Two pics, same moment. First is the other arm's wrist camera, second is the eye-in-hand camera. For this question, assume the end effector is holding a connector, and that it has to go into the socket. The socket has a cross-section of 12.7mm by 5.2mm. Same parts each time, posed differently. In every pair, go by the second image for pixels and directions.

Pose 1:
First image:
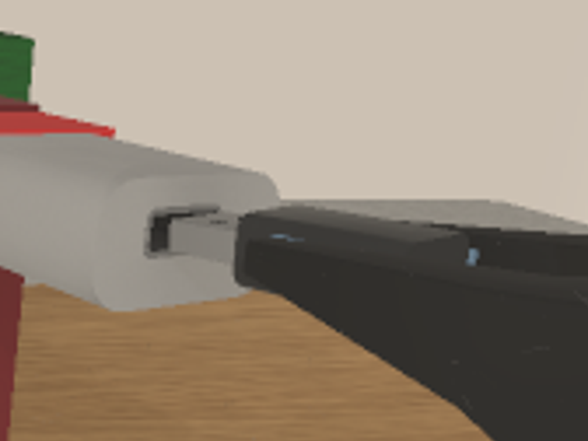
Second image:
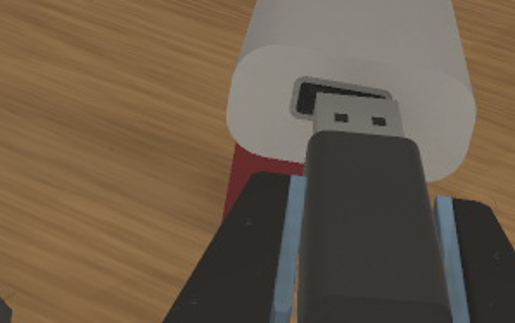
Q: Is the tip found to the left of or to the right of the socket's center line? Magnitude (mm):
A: right, 2.2 mm
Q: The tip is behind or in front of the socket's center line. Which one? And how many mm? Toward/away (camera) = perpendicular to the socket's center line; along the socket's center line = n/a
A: behind, 0.3 mm
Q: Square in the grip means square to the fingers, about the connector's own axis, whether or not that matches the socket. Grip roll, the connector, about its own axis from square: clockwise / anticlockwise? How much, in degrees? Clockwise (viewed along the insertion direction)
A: 0°

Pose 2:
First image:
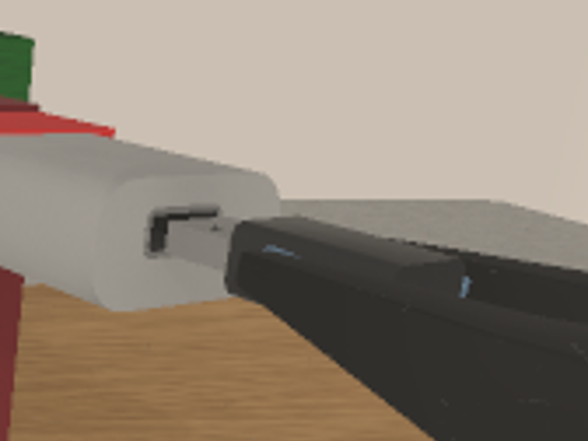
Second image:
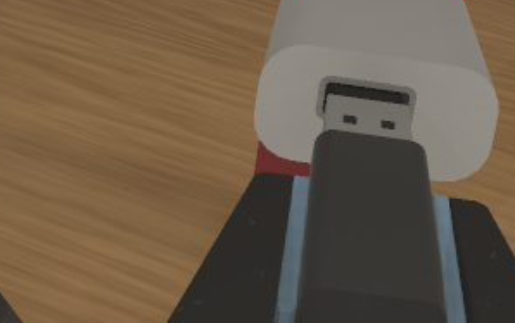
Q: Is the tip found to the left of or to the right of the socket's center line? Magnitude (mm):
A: 0.0 mm
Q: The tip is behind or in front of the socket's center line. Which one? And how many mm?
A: in front, 0.1 mm
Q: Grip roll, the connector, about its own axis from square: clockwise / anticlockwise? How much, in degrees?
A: 0°

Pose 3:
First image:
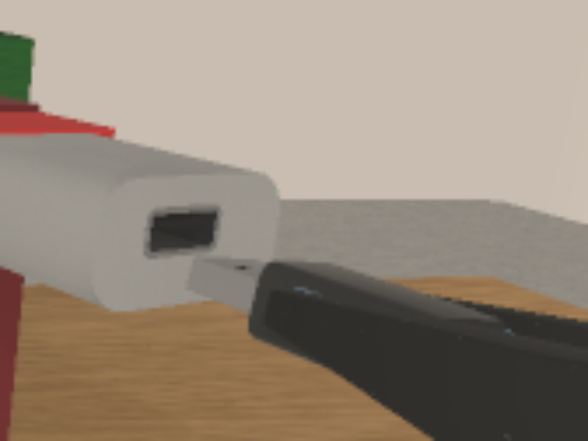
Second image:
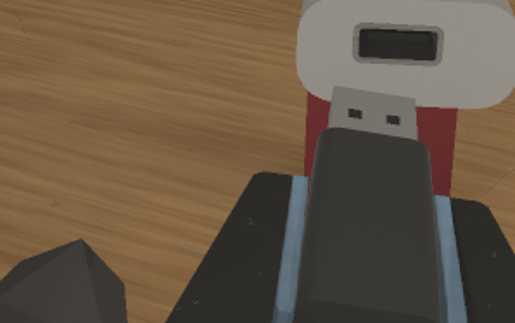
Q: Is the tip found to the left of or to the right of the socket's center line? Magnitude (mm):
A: left, 4.3 mm
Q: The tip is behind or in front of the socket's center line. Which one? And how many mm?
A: behind, 2.6 mm
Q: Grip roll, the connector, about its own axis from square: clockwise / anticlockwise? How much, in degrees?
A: 0°

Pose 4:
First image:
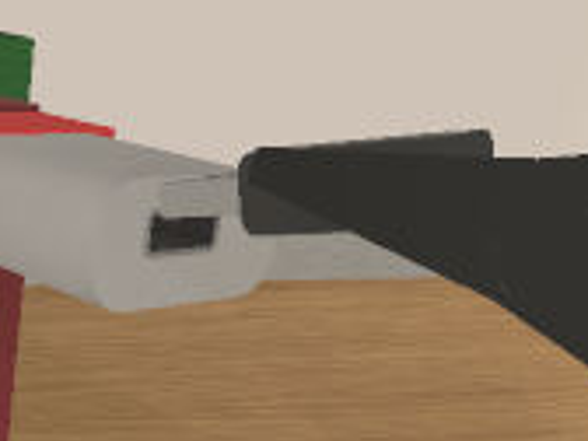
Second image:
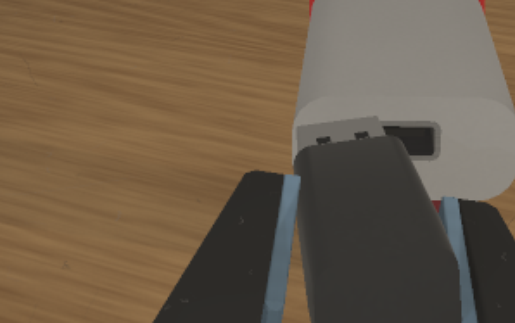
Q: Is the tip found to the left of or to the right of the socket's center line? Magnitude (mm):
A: left, 8.6 mm
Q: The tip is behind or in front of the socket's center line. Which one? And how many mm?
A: in front, 7.0 mm
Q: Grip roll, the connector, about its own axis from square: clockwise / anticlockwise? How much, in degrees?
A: anticlockwise, 12°

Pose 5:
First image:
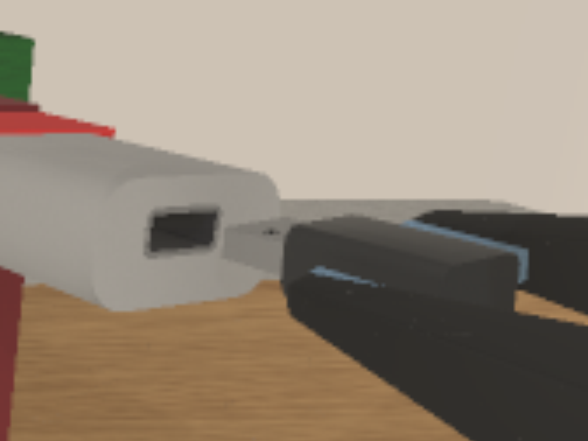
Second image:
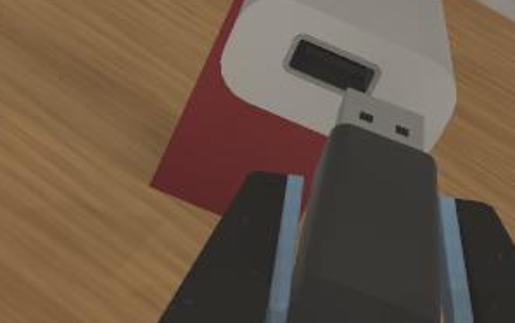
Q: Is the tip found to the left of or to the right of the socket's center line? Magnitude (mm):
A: right, 7.8 mm
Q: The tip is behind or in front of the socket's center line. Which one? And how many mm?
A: behind, 3.2 mm
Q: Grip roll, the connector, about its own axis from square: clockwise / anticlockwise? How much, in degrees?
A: clockwise, 11°
